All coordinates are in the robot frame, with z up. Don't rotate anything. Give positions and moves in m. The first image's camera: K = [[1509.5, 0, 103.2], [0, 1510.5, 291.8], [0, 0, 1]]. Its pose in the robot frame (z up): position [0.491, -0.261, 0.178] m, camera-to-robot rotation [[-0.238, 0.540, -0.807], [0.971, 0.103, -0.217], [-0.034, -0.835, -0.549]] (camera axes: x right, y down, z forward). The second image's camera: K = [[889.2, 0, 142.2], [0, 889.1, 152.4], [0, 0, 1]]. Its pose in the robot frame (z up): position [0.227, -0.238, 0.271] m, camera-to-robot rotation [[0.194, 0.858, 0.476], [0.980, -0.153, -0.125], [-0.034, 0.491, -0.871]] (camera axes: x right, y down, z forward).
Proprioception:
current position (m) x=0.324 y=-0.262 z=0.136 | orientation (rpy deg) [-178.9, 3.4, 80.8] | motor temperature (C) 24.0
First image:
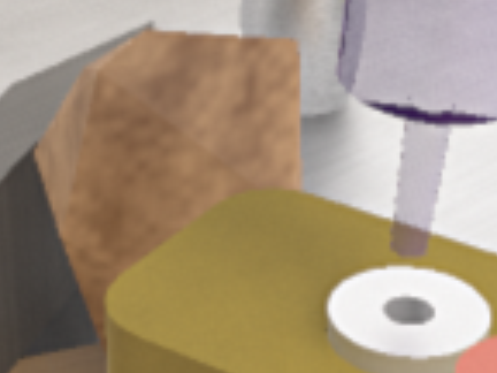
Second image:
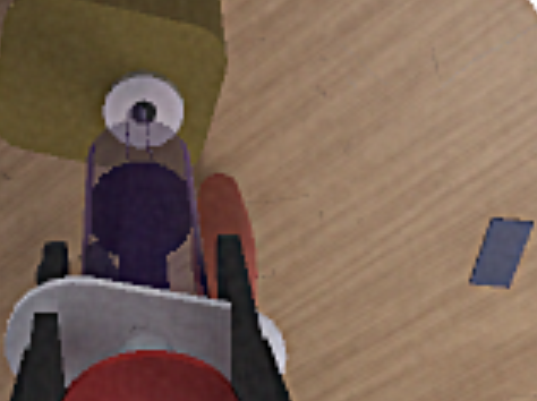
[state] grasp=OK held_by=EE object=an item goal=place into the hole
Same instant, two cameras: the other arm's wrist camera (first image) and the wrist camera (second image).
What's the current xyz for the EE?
x=0.324 y=-0.262 z=0.136
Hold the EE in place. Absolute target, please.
x=0.324 y=-0.262 z=0.136
